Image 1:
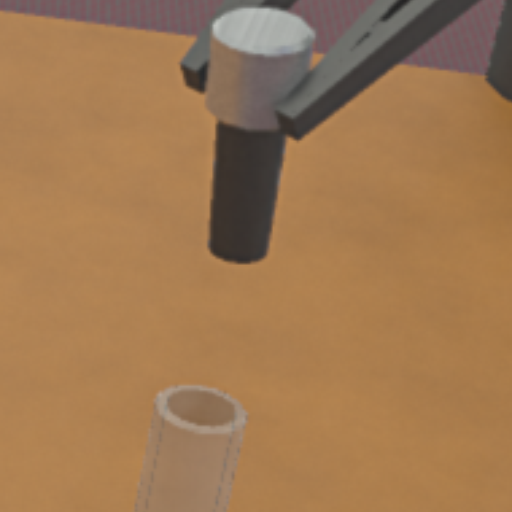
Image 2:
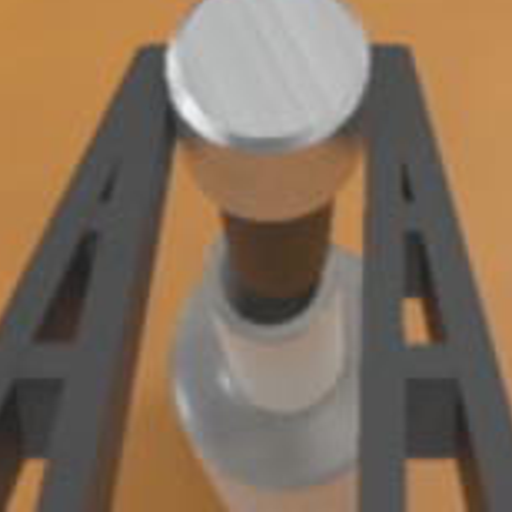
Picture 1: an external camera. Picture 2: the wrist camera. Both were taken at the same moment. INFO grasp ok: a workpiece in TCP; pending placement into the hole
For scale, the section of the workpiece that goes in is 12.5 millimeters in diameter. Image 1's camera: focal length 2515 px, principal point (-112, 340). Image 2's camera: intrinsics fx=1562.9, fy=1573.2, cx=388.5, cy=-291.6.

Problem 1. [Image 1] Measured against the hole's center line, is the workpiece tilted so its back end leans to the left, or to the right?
left
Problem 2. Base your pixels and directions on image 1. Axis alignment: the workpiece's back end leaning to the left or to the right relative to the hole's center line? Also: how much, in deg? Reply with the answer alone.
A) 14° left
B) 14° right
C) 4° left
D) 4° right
C
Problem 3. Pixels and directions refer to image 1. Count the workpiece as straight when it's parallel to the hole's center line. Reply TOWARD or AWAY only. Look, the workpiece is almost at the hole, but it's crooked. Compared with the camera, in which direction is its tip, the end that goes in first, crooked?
AWAY
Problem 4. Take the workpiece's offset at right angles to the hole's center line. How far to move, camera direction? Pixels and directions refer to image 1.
6 mm toward the camera.
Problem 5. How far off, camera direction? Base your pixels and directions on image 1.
6 mm too far from the camera.
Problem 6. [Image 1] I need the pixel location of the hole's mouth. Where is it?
(201, 407)
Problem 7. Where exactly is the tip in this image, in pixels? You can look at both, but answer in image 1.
(238, 248)
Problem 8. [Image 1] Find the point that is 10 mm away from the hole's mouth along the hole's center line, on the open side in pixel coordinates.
(211, 361)
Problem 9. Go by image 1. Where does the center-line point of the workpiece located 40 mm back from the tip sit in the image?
(261, 49)
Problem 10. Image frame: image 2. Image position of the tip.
(279, 247)
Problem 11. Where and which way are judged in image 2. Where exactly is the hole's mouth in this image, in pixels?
(270, 271)
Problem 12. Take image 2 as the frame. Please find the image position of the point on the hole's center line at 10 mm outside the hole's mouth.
(266, 249)
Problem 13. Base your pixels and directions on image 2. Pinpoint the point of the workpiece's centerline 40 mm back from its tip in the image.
(269, 75)
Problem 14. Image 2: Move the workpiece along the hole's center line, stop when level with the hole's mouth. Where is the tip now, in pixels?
(291, 316)
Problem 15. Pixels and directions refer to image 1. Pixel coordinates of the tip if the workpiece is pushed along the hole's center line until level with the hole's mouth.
(208, 392)
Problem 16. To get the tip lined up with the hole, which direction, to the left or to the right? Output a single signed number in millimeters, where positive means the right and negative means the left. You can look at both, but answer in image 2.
-3
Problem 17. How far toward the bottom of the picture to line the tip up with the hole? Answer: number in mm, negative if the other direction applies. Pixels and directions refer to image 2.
-5
